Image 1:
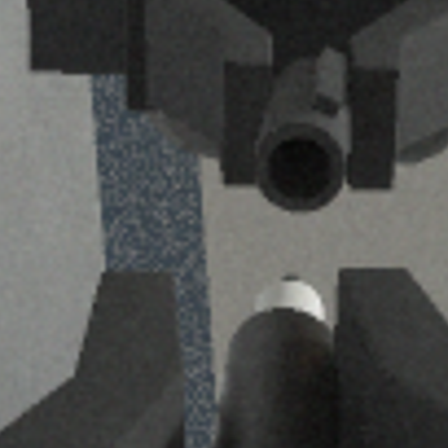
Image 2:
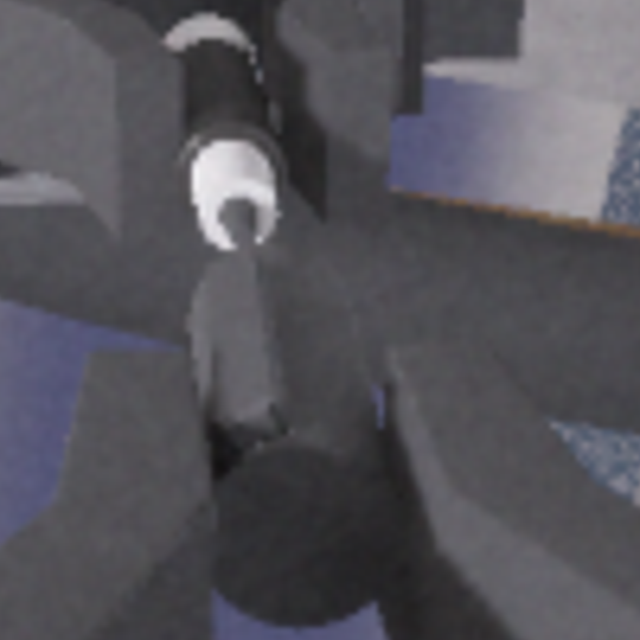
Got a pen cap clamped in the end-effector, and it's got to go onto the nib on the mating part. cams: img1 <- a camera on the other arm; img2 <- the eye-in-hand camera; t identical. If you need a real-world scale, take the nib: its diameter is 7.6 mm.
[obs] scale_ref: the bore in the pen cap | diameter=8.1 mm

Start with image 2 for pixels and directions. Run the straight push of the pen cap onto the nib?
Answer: Not yet. Shift the pen cap 0.8 mm to the left and 3.7 mm away from the viewer. Then guide it straight on.
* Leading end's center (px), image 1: x=299, y=168
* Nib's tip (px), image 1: x=291, y=284
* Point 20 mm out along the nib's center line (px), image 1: x=296, y=219
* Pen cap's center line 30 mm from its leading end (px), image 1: x=310, y=105
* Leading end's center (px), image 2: x=271, y=317
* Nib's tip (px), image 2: x=244, y=240
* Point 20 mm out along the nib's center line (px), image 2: x=262, y=325
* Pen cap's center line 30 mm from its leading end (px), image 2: x=297, y=502
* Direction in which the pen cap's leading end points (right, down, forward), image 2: [0.04, -0.39, 0.92]
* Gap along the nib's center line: 28.0 mm
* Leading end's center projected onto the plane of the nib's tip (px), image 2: x=244, y=198
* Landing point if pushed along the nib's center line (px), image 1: x=292, y=250
